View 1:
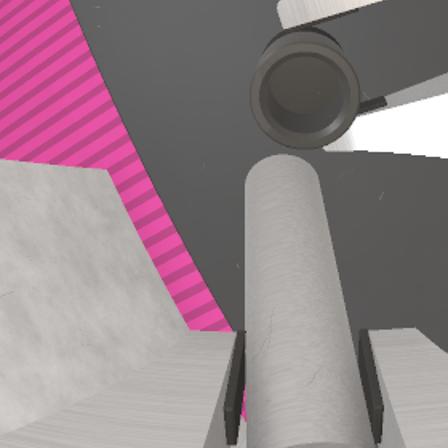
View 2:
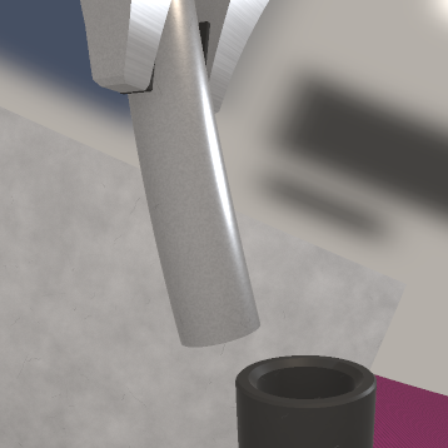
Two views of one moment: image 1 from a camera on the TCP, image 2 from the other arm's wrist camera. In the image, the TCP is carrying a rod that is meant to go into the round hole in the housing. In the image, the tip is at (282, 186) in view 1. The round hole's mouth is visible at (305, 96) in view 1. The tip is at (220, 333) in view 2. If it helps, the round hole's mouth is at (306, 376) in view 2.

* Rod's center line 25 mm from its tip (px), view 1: (291, 275)
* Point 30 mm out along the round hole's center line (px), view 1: (307, 143)
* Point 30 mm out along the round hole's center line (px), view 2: (307, 166)
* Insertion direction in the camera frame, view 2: [0.00, 1.00, 0.04]
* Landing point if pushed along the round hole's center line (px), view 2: (221, 355)
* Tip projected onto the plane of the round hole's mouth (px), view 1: (282, 179)
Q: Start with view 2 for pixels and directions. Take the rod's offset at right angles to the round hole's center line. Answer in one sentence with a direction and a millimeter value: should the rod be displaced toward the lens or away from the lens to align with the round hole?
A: It should be displaced 10.1 mm toward the lens.
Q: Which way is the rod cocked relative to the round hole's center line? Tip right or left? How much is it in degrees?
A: 12 deg right
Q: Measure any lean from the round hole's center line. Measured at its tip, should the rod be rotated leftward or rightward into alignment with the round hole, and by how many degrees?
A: Leftward, 12°
